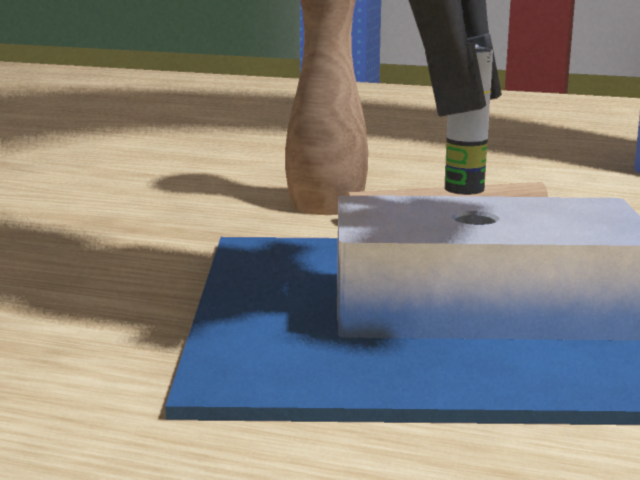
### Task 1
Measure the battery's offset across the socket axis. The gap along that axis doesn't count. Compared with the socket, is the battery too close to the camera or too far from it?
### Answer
Too close

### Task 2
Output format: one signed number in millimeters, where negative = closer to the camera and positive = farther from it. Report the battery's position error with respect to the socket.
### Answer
-4

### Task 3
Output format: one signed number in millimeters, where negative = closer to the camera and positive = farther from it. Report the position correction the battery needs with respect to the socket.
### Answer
4

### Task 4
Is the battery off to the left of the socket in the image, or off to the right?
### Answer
It's off to the left.

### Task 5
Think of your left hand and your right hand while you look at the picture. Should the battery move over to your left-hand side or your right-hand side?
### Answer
It should move over to the right-hand side.
